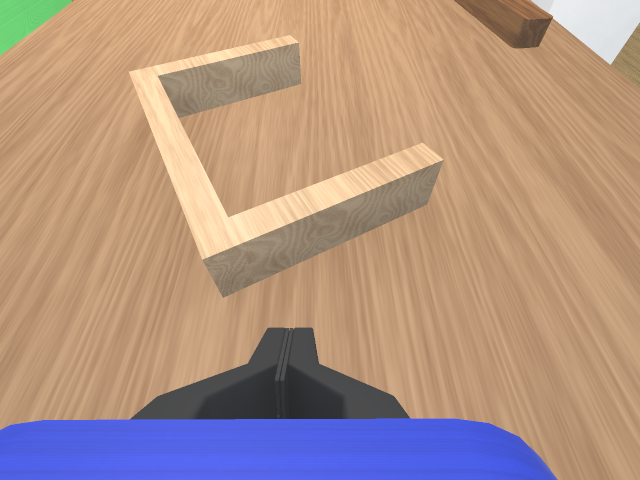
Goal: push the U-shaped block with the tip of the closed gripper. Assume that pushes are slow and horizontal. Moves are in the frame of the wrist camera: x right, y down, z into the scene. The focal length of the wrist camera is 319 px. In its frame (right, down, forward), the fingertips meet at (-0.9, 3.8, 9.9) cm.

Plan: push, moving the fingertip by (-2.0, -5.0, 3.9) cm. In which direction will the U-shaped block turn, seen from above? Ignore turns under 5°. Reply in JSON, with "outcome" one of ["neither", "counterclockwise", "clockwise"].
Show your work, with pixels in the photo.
The push goes from (291, 361) to (253, 210).
In the photo, it goes mostly up.
The center of mass is at (235, 141). Projected to the push's height, it's at (232, 131).
The push's line passes through the center of mass.
Pushing up, through the center of mass, slides it with almost no turn.
Answer: {"outcome": "neither"}

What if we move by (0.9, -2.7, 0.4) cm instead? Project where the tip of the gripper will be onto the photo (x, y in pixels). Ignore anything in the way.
(318, 274)
